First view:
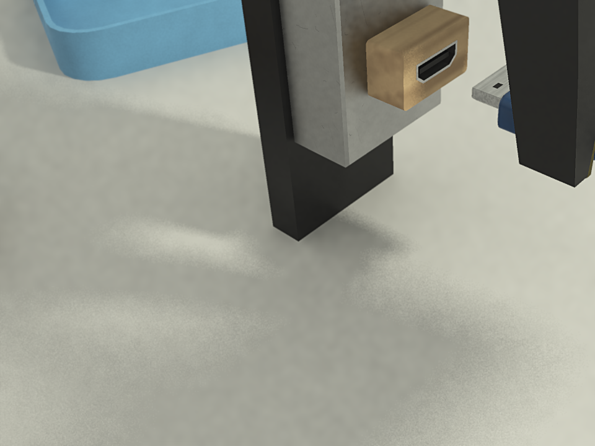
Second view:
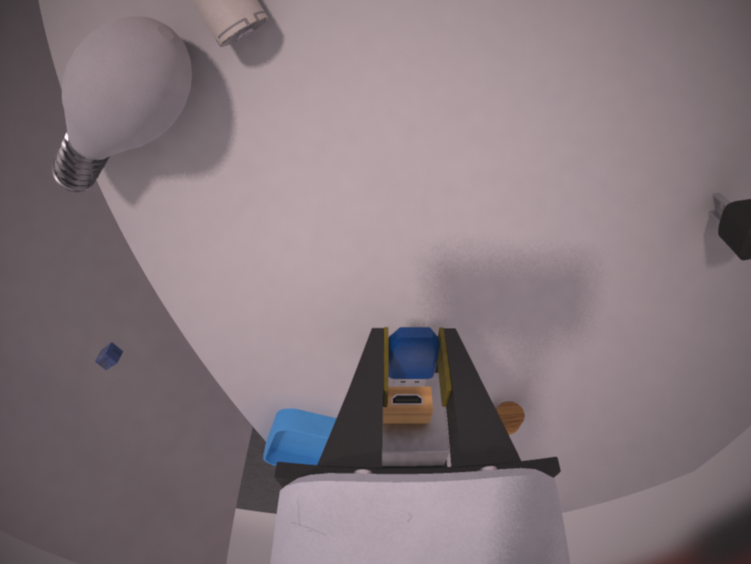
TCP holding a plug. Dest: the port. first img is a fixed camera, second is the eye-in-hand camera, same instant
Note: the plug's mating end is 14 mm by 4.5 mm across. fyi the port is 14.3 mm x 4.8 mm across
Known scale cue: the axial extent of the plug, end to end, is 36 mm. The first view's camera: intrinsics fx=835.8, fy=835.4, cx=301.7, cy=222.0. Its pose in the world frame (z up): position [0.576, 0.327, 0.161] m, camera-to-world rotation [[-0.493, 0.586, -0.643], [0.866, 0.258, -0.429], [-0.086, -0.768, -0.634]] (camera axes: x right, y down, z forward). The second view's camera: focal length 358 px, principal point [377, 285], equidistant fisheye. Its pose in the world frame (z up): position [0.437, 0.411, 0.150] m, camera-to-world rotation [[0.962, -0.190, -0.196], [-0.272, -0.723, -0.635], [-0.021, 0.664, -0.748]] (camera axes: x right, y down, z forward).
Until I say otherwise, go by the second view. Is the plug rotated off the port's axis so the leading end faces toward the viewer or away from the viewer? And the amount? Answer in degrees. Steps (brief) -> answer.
If it were straight, the plug would be seen about 33° from end-on
It's seen about 33° from end-on
Its back end leans 33 - 33 = 0°
So: 0°
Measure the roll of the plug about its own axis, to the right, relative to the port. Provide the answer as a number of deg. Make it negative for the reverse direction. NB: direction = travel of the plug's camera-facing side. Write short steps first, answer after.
Across its leading end, its midline runs from [394, 382] to [424, 382]
Matched to the port, that would run from [394, 382] to [424, 382]
So it's rolled about 0°
So: 0
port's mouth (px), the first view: [436, 63]
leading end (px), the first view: [489, 82]
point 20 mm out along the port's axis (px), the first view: [506, 89]
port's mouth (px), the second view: [407, 399]
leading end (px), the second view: [409, 382]
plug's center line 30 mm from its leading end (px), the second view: [414, 341]
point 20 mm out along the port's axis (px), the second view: [410, 377]
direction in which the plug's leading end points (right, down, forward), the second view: [0.00, 0.75, 0.66]
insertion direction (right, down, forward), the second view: [0.00, 0.75, 0.66]
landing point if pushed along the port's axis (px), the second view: [407, 399]
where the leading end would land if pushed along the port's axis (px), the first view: [436, 63]
